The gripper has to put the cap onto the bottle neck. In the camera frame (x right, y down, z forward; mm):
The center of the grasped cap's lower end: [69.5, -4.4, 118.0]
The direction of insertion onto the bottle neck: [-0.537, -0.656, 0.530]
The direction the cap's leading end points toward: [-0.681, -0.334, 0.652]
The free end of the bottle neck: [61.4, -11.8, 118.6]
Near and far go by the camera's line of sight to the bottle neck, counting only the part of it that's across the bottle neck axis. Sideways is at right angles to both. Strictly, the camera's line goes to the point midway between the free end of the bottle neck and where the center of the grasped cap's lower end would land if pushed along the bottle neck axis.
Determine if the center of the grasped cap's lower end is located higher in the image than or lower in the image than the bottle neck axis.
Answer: lower
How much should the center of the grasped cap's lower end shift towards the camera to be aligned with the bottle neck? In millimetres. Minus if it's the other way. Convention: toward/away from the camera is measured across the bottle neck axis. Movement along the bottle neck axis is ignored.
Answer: 5.4
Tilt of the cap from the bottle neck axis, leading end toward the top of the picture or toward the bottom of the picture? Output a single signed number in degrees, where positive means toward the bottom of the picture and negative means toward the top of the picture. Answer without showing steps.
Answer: 21
